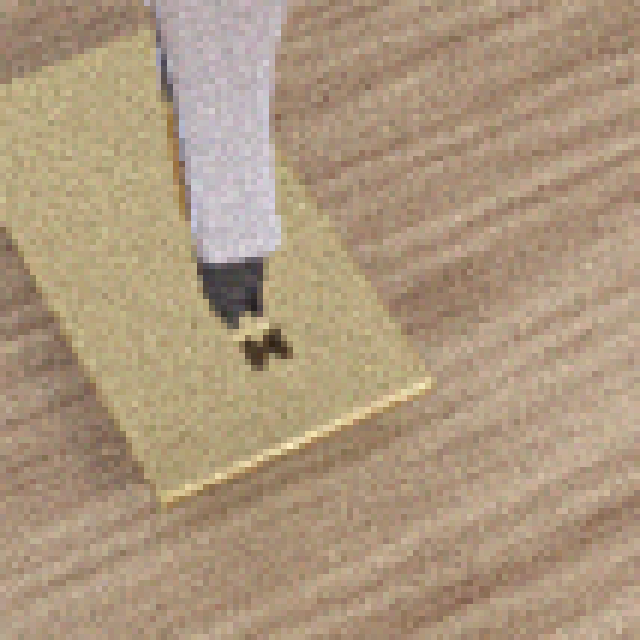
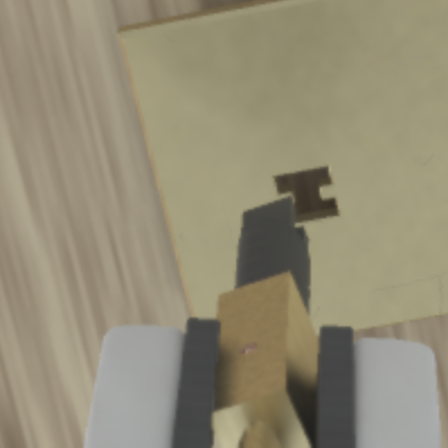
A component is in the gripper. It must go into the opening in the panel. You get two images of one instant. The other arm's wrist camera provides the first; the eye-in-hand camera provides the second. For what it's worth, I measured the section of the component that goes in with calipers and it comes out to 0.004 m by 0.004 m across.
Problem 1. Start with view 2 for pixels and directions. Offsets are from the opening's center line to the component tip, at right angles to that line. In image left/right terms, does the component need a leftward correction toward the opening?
No
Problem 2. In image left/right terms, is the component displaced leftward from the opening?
Yes
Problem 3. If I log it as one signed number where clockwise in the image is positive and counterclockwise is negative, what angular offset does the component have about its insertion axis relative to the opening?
-8°
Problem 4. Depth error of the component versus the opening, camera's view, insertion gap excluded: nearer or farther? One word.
nearer
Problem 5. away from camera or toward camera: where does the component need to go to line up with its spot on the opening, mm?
away from camera, 2.8 mm
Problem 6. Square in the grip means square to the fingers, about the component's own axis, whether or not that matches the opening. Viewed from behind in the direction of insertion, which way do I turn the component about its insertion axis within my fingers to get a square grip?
Clockwise
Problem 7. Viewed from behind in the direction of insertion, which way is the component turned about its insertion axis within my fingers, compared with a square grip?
Anticlockwise
